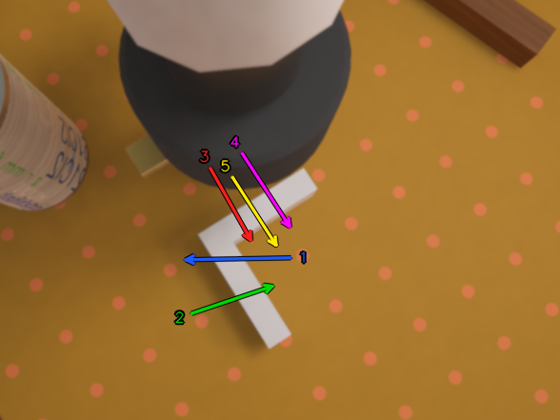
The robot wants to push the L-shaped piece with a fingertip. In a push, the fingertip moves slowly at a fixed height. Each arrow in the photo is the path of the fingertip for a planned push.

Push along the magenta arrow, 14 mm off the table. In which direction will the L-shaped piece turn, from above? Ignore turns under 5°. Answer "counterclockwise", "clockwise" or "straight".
clockwise
